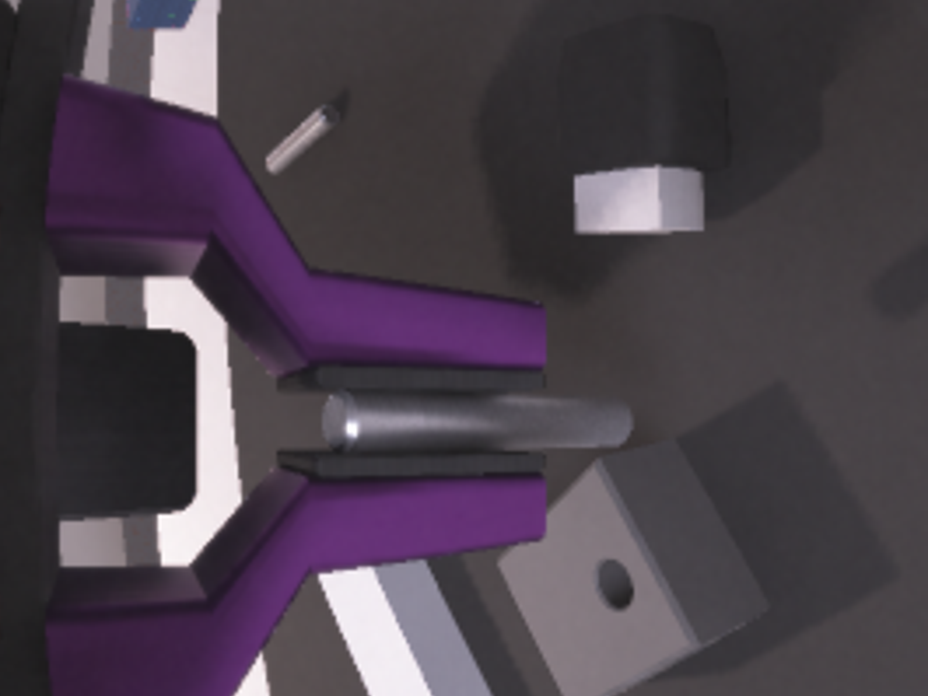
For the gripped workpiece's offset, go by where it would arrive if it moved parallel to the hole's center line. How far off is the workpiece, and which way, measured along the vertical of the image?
21.9 mm toward the top

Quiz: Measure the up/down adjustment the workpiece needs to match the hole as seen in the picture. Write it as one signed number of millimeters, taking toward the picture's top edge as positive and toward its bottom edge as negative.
-21.9 mm

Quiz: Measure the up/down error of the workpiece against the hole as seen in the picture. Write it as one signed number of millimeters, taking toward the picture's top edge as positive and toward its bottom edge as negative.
+21.9 mm

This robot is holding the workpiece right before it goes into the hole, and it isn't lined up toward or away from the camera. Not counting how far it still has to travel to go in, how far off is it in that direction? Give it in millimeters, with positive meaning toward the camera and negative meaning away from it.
+15.9 mm

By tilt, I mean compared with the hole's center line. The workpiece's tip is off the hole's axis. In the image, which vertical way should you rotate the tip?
Up

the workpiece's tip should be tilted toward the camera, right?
yes
